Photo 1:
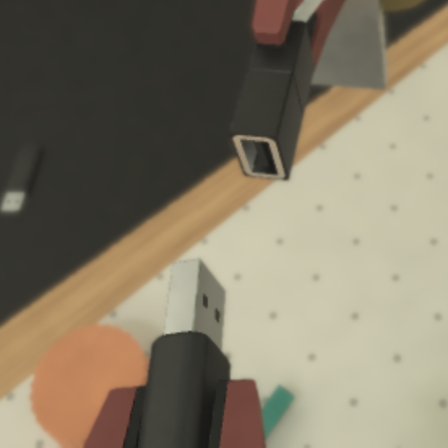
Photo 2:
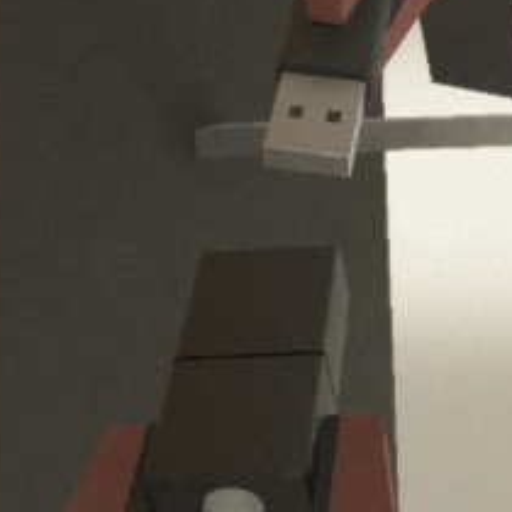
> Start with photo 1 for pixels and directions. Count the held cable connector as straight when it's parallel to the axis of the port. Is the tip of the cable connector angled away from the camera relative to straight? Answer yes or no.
yes
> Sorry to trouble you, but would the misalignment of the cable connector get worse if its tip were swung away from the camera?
Yes
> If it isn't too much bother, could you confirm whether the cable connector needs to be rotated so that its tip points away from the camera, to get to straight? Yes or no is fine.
No
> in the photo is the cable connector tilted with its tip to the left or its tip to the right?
left
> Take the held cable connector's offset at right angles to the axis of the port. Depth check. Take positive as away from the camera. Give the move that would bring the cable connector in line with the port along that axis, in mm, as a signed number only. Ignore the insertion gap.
-1.4
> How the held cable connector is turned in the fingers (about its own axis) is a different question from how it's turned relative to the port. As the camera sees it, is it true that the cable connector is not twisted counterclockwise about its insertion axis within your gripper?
No
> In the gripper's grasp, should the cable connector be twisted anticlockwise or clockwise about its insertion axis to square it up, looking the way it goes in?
Clockwise
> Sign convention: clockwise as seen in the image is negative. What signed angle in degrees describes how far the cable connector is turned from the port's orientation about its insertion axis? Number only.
10.3
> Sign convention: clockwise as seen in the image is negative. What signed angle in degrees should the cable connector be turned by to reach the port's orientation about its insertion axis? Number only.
-10.3
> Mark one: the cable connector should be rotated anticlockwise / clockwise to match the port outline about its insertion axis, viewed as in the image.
clockwise
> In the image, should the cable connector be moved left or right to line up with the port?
Right
